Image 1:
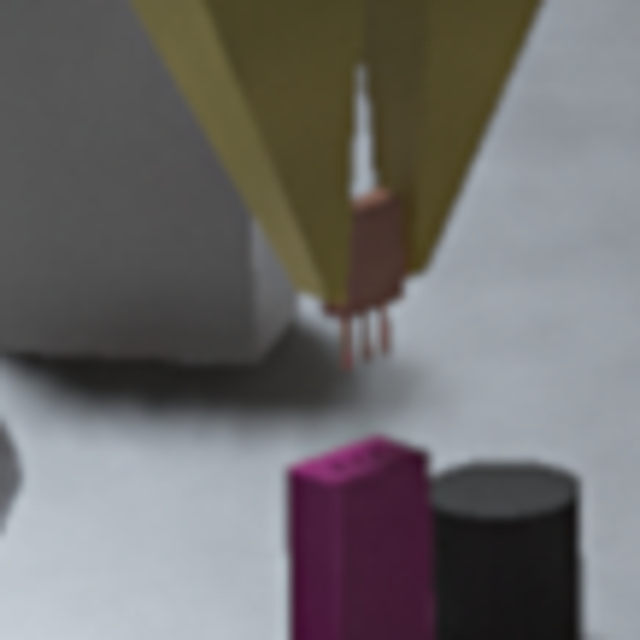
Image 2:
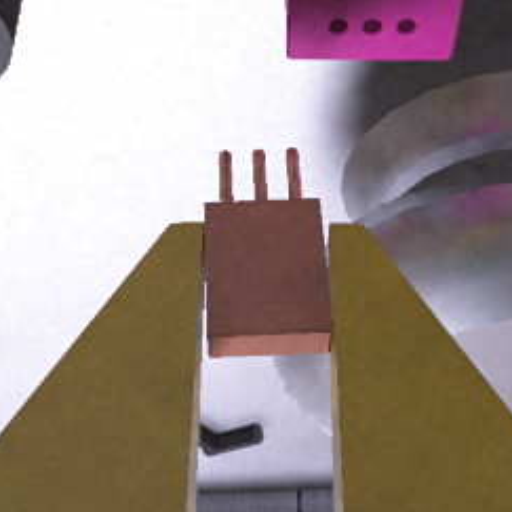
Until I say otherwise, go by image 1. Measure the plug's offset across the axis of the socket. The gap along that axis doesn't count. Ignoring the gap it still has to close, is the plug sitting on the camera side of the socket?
No
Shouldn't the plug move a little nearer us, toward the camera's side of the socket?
Yes
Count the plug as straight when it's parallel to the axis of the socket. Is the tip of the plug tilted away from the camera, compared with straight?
Yes
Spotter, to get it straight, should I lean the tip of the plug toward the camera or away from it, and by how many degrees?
Toward the camera, 2°
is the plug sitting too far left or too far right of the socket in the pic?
too far right
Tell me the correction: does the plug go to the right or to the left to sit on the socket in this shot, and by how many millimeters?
To the left, 1.6 millimeters
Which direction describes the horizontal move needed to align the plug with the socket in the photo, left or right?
Left
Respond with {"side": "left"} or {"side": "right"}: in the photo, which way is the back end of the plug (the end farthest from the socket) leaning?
{"side": "left"}
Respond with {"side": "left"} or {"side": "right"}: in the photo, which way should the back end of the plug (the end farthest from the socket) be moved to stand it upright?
{"side": "right"}
